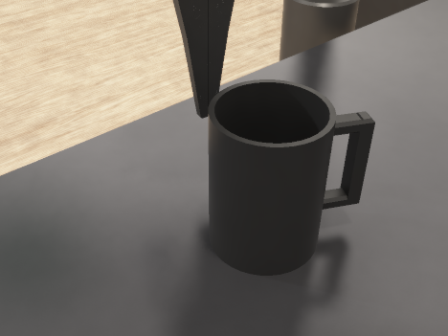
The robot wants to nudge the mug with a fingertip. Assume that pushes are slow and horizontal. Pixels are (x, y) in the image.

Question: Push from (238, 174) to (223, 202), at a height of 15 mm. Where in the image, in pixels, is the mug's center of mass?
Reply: (276, 183)

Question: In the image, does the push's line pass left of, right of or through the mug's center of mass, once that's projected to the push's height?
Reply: Left of it

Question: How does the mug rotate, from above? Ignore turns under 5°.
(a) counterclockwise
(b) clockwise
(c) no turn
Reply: a
